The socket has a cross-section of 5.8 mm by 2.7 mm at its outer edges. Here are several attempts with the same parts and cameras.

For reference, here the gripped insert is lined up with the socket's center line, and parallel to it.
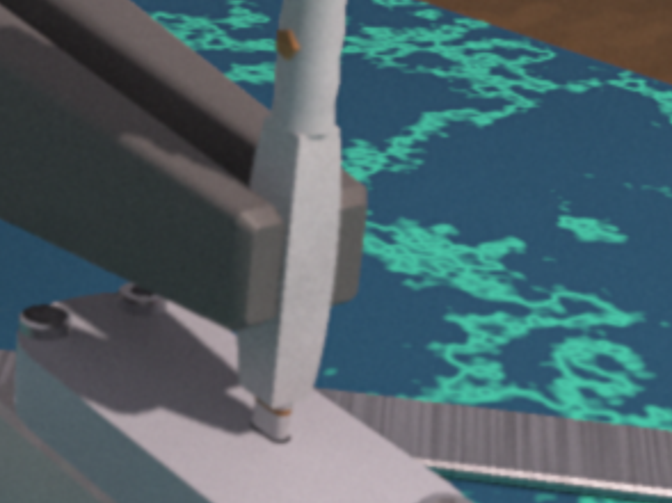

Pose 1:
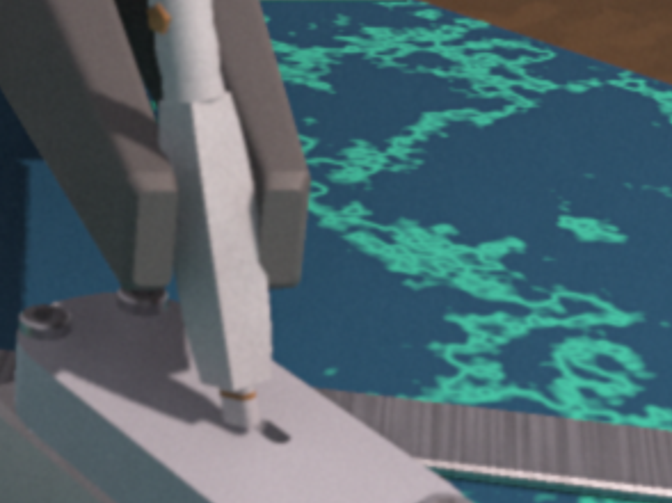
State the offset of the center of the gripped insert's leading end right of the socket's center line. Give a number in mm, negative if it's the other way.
-3.2
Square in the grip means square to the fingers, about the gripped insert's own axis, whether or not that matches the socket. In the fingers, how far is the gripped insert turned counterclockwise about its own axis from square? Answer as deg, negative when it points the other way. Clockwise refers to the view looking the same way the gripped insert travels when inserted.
26
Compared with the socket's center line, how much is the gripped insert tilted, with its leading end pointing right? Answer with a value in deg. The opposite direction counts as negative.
13
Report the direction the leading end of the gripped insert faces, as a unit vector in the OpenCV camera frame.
[0.16, 0.96, 0.23]
